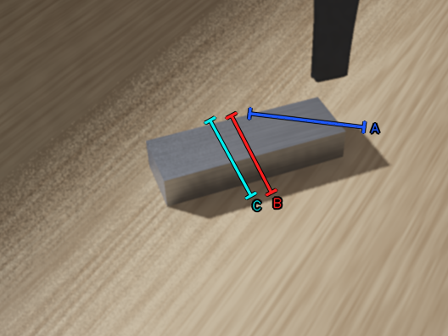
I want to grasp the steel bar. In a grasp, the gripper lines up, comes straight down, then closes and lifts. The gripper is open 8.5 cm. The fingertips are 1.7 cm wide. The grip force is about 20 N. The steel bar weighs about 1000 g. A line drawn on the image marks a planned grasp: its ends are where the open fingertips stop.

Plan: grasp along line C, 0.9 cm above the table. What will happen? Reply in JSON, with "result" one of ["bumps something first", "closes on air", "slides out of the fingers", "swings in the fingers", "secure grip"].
{"result": "secure grip"}
